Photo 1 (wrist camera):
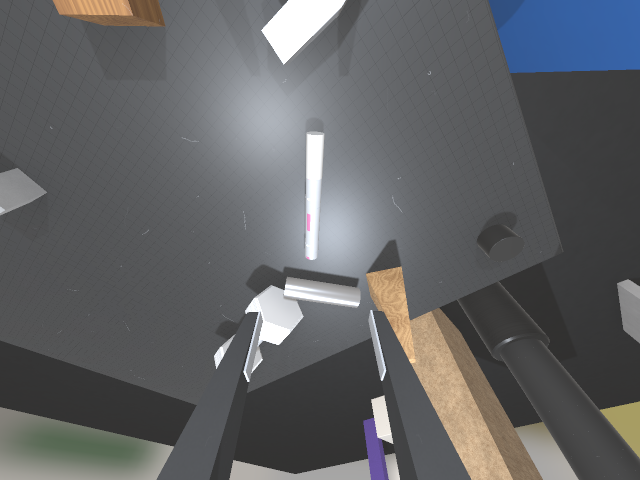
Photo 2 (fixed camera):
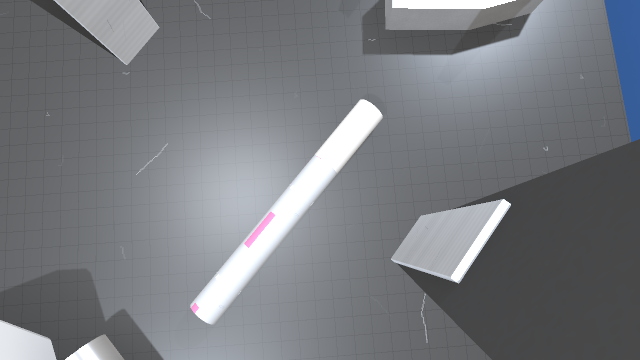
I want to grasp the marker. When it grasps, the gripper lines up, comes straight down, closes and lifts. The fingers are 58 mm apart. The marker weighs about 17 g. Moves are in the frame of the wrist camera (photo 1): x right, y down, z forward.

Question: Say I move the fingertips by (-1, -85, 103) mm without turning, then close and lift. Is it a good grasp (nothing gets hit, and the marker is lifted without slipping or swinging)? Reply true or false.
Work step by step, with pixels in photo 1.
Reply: Open fingertips: (287, 195) and (345, 195)
Their height above the table: 18 mm
Way in: clear.
Between the pads: nothing. They close 2 mm short of it.
Answer: false

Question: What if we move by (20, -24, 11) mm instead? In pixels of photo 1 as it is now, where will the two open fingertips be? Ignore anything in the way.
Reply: (300, 269) and (398, 268)

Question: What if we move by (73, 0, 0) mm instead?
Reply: (397, 316) and (504, 315)

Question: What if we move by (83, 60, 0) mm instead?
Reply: (415, 427) and (522, 426)

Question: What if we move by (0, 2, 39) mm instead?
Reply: (275, 300) and (357, 300)

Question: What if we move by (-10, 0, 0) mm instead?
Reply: (243, 316) and (350, 315)

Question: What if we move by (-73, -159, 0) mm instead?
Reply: (126, 21) and (233, 21)

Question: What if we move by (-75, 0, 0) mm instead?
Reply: (122, 316) and (231, 315)

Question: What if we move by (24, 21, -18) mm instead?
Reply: (303, 374) and (428, 373)
